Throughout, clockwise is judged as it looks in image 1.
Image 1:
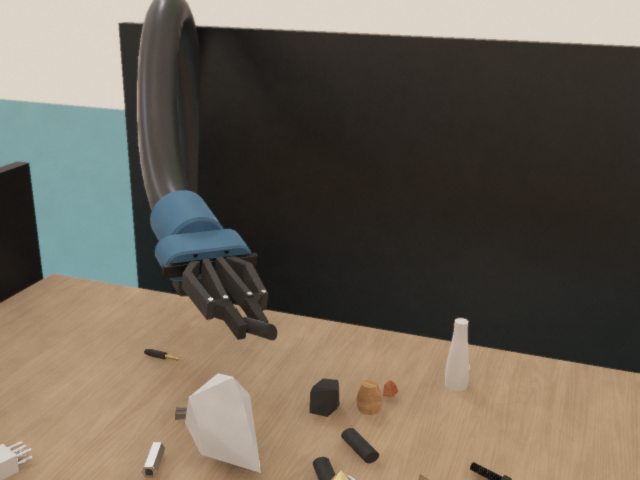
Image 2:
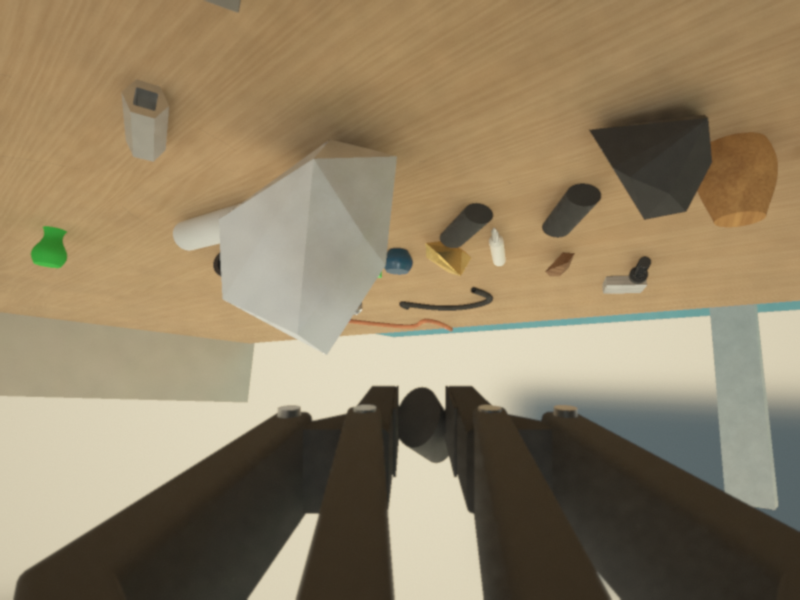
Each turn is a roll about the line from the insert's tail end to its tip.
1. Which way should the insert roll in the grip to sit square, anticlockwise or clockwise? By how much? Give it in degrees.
17 degrees clockwise
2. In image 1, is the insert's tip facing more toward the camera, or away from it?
Toward
